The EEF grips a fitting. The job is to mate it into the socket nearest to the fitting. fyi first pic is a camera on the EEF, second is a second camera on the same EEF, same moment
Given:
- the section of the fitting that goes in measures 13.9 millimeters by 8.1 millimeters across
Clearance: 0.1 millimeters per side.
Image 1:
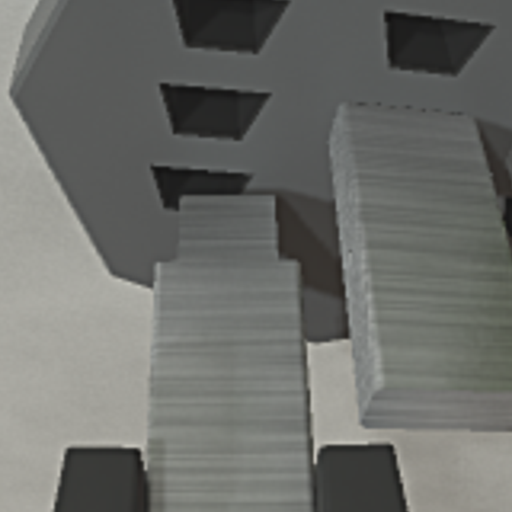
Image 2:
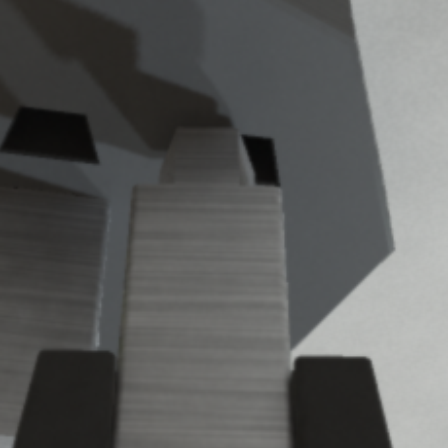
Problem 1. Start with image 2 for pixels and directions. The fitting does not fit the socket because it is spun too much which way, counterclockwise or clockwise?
counterclockwise
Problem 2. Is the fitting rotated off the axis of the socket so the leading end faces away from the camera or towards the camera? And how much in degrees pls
0°
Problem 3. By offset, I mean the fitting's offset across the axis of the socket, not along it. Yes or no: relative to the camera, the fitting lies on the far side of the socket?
No
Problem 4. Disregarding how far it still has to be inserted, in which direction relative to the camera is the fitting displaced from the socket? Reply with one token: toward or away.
toward
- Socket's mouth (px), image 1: [199, 191]
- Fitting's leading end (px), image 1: [227, 212]
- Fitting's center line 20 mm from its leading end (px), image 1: [228, 320]
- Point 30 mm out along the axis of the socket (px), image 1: [196, 359]
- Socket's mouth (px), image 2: [235, 158]
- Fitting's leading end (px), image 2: [207, 148]
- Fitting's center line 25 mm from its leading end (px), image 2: [205, 271]
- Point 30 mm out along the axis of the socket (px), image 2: [237, 307]
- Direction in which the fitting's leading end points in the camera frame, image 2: [0.03, -0.67, 0.74]
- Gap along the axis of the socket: 2 mm
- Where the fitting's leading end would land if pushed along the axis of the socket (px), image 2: [207, 141]
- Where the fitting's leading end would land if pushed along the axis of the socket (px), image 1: [227, 205]
